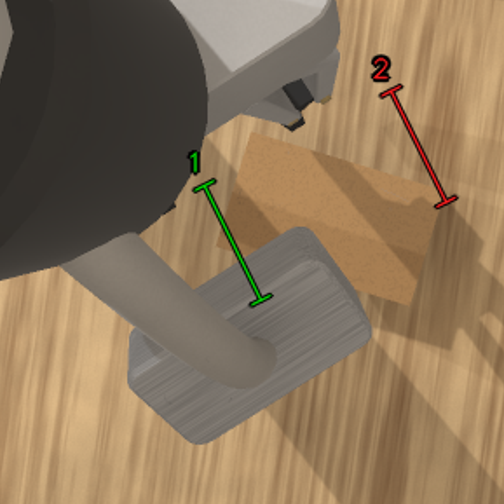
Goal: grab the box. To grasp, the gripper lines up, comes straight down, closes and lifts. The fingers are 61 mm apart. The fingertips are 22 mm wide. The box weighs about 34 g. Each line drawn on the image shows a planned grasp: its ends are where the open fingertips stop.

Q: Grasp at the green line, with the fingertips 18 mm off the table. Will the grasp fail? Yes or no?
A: Yes
